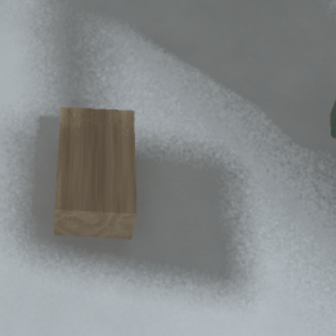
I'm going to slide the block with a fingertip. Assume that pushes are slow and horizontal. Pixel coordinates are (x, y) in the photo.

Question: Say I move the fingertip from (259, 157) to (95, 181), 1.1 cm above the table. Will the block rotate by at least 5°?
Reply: Yes.
